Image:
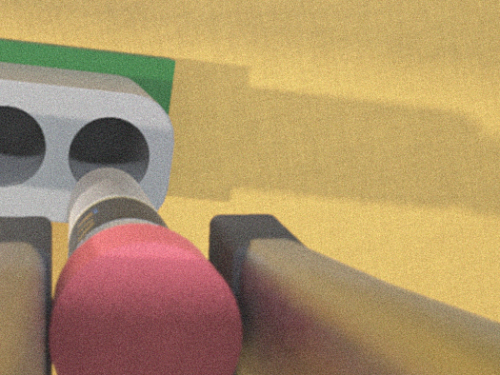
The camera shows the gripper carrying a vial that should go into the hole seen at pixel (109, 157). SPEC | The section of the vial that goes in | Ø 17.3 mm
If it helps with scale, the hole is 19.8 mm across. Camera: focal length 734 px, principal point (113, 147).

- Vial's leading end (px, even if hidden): (106, 204)
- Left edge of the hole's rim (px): (68, 157)
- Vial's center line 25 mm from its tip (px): (112, 224)
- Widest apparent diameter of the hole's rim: 82 px
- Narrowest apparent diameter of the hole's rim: 79 px
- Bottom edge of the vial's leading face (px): (107, 237)
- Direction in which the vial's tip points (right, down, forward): [-0.05, -0.08, 1.00]
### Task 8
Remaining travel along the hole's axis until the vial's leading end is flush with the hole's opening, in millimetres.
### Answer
Can't tell exactly from nearly end-on: probably 3 to 22 mm. A look from the side would settle it.
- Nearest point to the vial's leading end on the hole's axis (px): (111, 164)
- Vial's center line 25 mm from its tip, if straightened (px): (115, 237)
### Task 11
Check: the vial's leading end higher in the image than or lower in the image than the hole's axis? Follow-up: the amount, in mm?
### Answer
Lower, 9 mm
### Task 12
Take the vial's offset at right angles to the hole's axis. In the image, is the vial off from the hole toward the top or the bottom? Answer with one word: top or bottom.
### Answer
bottom
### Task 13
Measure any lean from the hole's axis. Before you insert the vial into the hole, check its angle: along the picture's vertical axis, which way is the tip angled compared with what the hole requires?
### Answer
Down
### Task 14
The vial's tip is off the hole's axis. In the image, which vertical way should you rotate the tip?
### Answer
Up
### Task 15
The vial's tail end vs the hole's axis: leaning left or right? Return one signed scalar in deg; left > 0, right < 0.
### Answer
1
